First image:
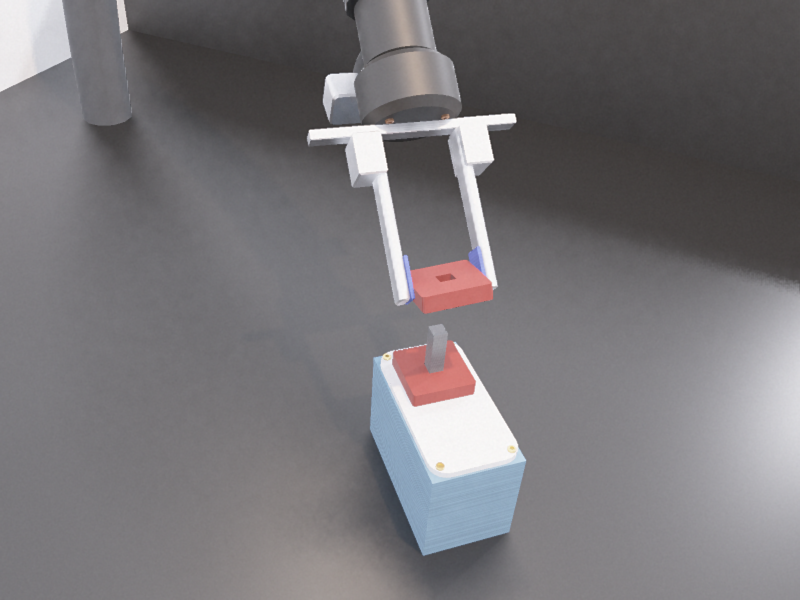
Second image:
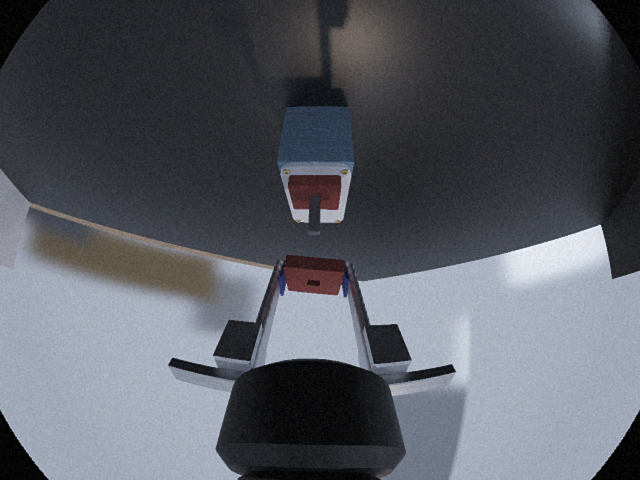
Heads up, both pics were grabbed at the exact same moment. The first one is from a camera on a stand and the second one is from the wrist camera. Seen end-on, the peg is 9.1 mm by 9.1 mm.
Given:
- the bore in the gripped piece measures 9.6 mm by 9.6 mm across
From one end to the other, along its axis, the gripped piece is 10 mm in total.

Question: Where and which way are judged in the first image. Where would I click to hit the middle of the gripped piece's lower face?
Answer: [446, 293]
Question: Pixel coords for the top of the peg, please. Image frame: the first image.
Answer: [438, 328]
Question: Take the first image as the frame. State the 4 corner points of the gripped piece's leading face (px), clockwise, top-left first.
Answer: [402, 288], [467, 274], [494, 299], [423, 314]
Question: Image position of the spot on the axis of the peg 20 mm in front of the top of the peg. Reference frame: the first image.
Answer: [441, 302]
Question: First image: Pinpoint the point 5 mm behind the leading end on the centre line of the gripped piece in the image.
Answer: [446, 285]
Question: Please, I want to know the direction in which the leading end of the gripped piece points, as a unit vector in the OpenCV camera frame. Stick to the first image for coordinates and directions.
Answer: [0.10, 0.91, 0.40]
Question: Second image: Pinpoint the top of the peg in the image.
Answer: [314, 233]
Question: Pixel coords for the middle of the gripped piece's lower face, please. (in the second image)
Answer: [314, 271]
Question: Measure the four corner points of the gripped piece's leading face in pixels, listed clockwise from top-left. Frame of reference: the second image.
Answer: [285, 254], [345, 259], [338, 284], [289, 280]
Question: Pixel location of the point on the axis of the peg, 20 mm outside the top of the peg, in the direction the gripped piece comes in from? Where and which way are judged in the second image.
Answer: [313, 258]
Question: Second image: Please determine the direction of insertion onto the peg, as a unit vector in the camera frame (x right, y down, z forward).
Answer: [0.02, -0.95, 0.33]
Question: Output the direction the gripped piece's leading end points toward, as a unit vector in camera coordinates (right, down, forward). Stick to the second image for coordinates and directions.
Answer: [0.08, -0.81, 0.59]
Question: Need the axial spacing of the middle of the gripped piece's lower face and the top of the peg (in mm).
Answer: 29.4
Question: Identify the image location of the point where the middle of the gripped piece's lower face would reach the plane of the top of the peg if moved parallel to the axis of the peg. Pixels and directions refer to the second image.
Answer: [315, 235]
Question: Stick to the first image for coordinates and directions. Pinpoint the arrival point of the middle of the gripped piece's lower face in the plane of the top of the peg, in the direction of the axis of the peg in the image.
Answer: [442, 332]
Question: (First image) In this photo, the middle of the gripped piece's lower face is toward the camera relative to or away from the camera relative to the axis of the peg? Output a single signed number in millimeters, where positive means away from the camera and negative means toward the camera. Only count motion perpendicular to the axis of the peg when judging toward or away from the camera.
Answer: -3.0
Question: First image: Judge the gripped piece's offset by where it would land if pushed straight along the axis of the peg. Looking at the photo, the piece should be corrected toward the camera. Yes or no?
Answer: No
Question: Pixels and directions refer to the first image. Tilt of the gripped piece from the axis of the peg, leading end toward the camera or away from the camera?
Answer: toward
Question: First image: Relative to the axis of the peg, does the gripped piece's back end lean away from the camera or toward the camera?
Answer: away
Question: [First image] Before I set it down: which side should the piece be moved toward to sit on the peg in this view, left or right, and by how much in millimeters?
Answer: Left, 2.6 millimeters
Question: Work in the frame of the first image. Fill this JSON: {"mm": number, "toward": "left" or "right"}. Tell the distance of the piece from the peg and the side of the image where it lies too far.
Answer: {"mm": 2.6, "toward": "right"}
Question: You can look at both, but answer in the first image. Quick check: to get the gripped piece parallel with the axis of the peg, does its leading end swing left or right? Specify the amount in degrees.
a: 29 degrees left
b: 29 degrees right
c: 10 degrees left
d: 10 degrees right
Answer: c
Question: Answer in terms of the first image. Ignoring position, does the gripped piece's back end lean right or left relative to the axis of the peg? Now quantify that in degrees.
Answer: 10 degrees left
